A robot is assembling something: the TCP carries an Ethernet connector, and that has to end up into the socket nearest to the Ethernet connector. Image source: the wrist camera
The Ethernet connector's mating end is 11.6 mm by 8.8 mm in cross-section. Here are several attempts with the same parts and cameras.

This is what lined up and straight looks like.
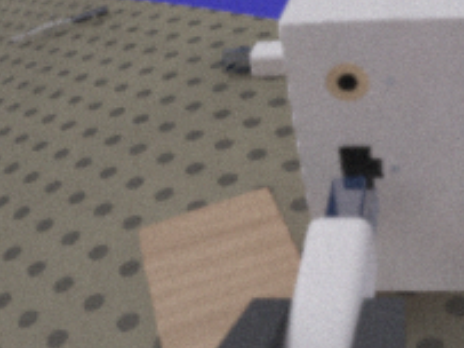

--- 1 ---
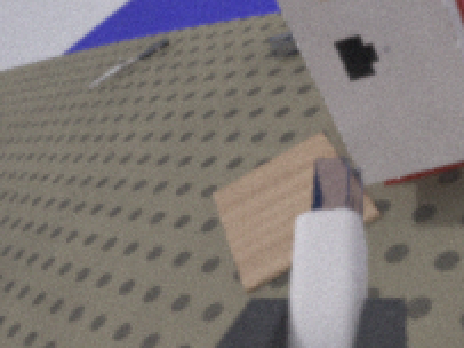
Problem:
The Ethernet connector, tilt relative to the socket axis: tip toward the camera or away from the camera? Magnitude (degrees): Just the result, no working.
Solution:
Toward, 9°
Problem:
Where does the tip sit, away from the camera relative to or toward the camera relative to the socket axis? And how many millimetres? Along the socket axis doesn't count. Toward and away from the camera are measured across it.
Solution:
Away, 2.6 mm
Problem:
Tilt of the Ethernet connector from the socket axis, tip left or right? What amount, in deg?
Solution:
Left, 6°
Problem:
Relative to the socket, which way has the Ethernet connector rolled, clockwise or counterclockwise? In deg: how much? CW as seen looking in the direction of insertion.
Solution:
Clockwise, 17°
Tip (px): (335, 176)

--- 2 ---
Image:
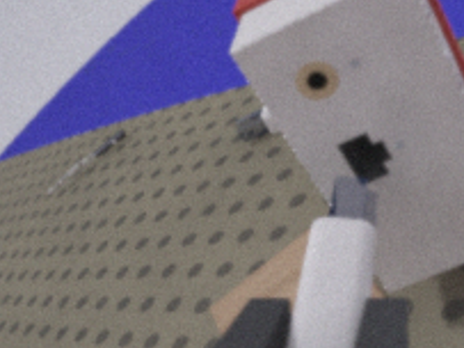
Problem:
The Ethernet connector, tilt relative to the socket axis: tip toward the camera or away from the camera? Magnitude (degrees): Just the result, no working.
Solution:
Toward, 3°
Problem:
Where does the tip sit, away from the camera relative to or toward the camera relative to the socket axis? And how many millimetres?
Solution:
Away, 2.5 mm
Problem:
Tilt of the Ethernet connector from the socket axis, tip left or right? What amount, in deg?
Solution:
Right, 8°
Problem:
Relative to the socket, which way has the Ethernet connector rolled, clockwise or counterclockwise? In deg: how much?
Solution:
Clockwise, 29°
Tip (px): (351, 198)

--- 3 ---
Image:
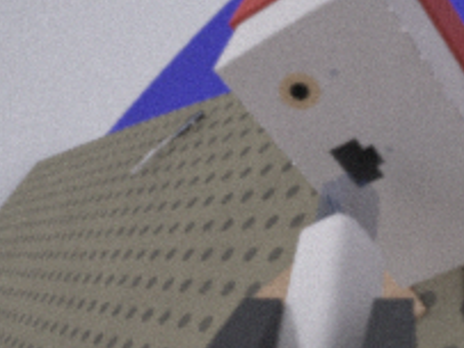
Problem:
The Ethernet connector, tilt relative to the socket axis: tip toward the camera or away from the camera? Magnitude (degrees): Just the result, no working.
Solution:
0°
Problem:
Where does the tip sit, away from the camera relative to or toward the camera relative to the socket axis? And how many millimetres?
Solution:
Toward, 0.2 mm
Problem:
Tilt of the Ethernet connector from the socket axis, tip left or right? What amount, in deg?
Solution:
0°
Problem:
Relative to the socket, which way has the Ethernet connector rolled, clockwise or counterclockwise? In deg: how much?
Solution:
0°
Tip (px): (351, 197)
